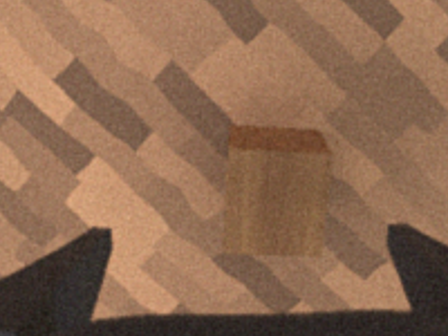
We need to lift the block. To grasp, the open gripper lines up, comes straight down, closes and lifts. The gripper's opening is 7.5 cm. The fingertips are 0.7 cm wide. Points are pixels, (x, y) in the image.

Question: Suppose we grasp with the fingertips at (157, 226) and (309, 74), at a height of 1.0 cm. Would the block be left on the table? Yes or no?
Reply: Yes
